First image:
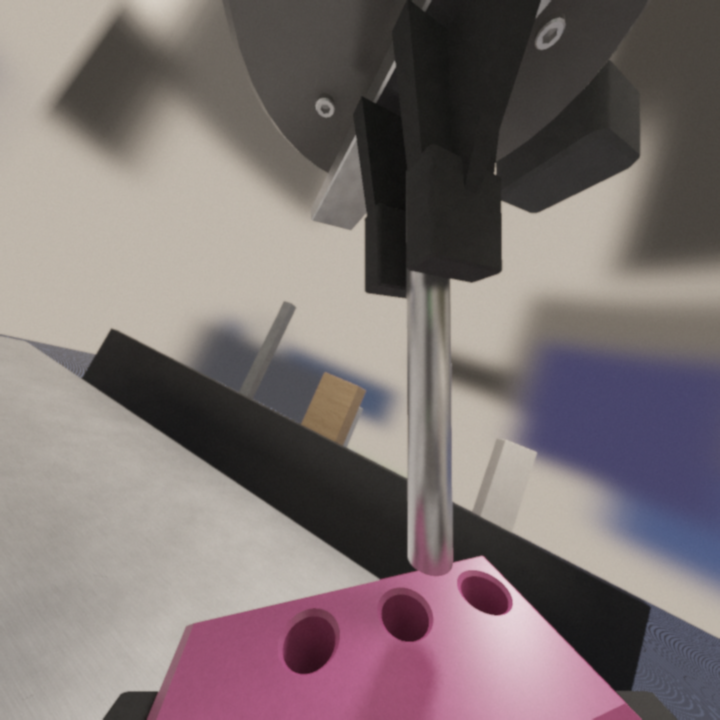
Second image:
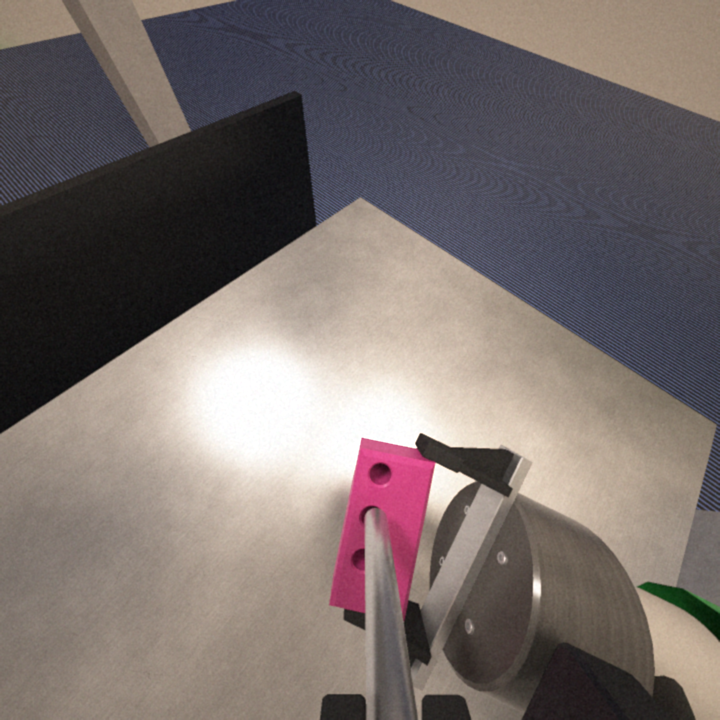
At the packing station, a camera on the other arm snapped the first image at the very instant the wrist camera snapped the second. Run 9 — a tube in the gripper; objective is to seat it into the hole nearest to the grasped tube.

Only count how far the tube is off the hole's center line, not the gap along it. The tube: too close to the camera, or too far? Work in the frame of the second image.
Too close
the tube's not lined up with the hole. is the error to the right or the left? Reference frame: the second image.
to the right
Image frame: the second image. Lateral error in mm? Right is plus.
1.8 mm
